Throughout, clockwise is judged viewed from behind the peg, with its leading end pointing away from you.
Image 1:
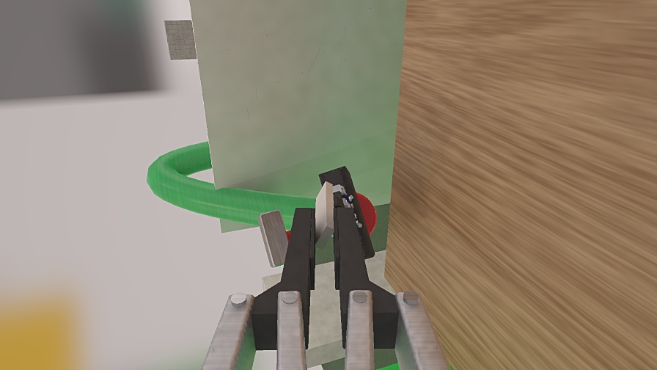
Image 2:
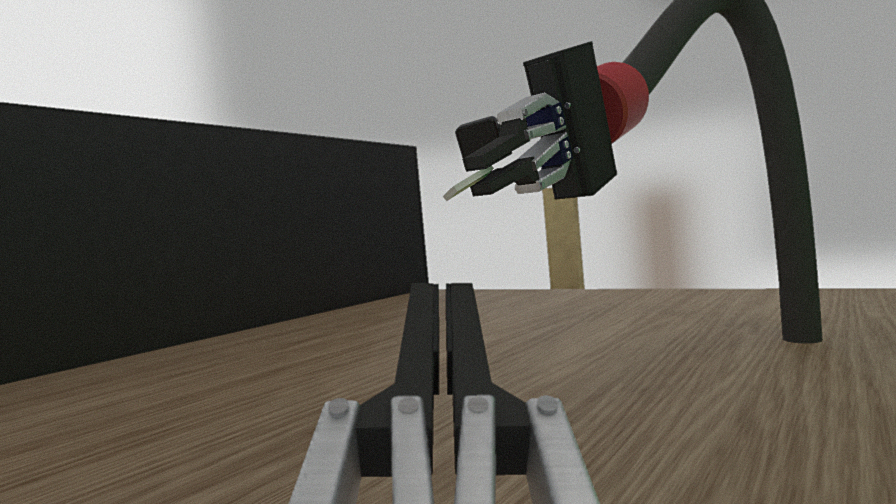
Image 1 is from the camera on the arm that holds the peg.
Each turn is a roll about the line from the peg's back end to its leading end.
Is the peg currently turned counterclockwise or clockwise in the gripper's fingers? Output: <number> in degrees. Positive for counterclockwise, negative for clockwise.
-28
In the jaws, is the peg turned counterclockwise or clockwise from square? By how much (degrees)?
Clockwise, 28°
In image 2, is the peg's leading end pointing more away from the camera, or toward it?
Toward
